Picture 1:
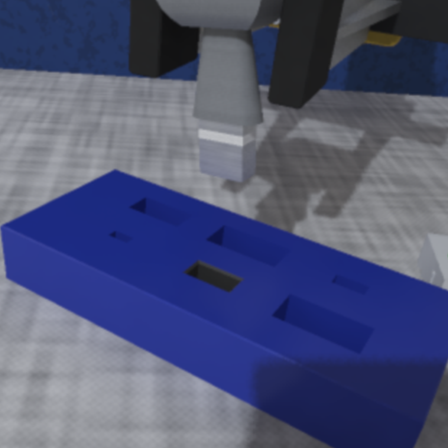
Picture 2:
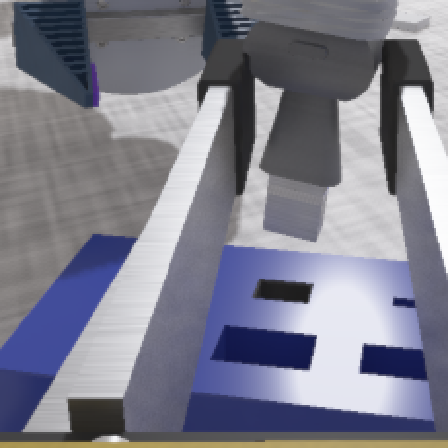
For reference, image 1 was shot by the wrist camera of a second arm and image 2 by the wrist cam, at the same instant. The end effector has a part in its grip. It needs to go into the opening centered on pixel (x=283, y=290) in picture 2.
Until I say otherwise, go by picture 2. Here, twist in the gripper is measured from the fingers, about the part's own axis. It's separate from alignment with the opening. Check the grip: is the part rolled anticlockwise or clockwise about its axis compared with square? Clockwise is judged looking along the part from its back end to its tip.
clockwise
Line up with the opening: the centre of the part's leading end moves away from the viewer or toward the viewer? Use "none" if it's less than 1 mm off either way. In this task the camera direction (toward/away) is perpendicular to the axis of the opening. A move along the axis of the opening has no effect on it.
away
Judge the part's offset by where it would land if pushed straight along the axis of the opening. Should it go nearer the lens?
No
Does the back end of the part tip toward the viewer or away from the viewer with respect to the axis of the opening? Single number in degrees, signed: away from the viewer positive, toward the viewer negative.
-1
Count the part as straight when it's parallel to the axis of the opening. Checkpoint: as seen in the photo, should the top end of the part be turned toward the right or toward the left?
left
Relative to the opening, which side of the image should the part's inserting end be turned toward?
Right
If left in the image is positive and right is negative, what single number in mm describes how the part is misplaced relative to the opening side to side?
-3 mm
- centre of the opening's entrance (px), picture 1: x=213, y=275
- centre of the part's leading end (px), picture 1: x=227, y=173
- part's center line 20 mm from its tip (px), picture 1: x=227, y=103
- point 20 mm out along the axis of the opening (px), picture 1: x=220, y=215
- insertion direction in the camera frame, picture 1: [-0.08, 0.83, 0.55]
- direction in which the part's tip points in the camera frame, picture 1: [0.04, 0.87, 0.50]
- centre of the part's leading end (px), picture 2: x=292, y=228
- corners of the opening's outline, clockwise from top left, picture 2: x=260, y=280, x=311, y=285, x=306, y=302, x=254, y=296
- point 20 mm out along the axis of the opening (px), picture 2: x=282, y=226
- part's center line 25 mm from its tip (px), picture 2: x=304, y=139
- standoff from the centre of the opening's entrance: 0.027 m
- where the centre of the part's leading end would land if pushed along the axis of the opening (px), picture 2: x=293, y=320
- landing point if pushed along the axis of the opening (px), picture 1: x=217, y=253
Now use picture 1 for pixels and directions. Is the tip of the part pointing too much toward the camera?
Yes
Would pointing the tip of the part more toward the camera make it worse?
Yes
